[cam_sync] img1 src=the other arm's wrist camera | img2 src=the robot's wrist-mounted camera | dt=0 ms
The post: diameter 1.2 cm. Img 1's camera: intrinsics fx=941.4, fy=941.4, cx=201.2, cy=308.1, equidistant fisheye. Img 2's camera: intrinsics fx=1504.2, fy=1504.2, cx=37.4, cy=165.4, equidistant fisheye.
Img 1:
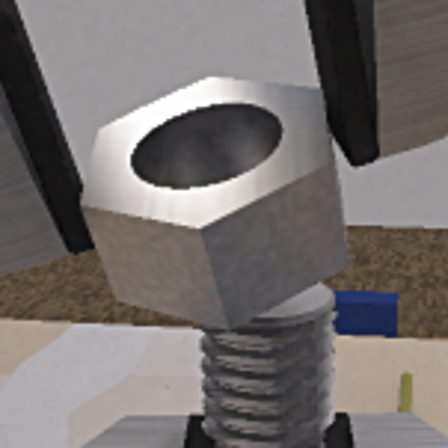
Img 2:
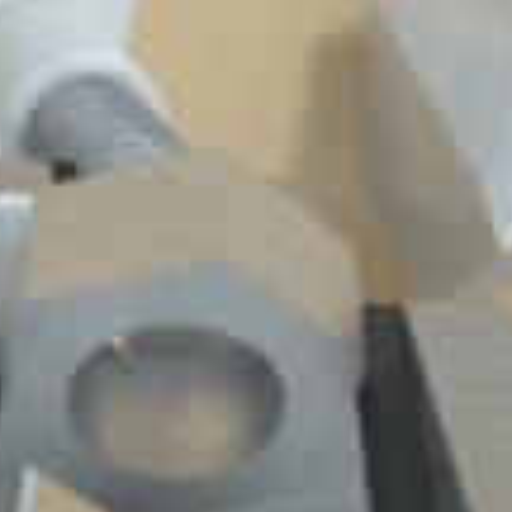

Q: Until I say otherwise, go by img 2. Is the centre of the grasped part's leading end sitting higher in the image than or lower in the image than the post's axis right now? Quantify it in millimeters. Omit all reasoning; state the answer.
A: 2.1 mm higher
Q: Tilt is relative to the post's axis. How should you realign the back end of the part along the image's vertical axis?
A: Tilt it up
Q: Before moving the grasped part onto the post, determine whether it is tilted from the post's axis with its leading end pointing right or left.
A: Right
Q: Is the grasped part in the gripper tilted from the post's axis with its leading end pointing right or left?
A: Right
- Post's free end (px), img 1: (266, 294)
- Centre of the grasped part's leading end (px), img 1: (233, 243)
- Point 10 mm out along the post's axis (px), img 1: (264, 178)
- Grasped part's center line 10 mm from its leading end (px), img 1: (206, 145)
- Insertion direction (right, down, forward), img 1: [0.04, 0.93, 0.36]
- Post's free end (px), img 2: (197, 291)
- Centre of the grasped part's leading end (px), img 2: (175, 286)
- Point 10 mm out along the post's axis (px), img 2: (241, 354)
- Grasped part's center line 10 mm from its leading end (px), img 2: (175, 402)
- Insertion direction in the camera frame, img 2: [-0.16, -0.29, 0.94]
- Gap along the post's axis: 4.0 mm
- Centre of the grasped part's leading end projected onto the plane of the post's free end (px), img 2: (159, 263)
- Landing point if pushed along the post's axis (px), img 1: (234, 287)
